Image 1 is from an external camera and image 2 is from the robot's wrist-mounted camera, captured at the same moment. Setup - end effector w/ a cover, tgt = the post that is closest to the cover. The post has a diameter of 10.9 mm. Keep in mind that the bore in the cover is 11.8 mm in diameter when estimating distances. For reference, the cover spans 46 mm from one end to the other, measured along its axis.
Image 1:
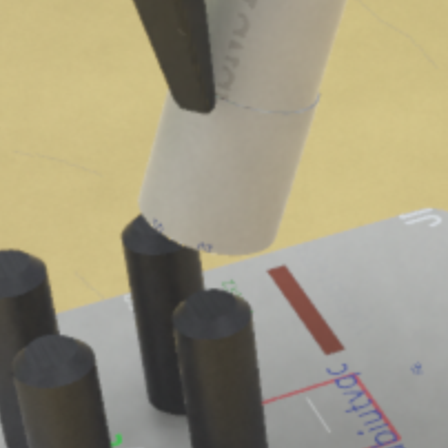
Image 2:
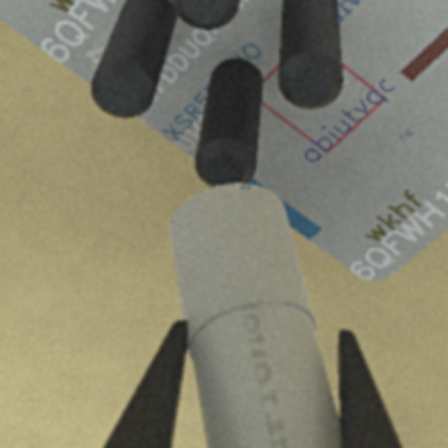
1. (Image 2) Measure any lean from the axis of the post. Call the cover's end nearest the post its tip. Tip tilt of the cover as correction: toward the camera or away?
As correction, the tip should be tilted 14° away from the camera.
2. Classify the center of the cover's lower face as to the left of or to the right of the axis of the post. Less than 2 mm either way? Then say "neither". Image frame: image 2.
neither
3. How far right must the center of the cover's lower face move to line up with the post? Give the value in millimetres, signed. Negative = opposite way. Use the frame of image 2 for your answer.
-1.5
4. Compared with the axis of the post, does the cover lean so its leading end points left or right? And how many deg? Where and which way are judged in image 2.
16° left
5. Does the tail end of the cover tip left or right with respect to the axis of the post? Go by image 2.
Right
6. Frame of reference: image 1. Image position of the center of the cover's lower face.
(207, 218)
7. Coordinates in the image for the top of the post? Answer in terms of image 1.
(210, 303)
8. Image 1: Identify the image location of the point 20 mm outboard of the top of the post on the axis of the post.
(193, 180)
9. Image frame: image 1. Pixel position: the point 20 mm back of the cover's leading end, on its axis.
(246, 86)
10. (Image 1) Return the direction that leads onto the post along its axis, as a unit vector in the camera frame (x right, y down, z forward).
[-0.01, 0.78, 0.63]
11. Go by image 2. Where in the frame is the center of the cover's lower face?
(227, 220)
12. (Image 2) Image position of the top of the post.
(224, 171)
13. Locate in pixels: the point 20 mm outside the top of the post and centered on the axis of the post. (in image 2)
(214, 245)
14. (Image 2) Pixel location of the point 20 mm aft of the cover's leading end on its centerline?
(250, 330)
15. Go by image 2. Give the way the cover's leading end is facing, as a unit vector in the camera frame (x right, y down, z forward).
[-0.21, -0.67, 0.71]
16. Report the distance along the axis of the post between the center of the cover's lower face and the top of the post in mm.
13.3 mm
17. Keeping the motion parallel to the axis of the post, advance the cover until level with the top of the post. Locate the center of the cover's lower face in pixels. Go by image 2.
(232, 173)
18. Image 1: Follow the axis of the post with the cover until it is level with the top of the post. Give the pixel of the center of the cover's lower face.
(218, 298)
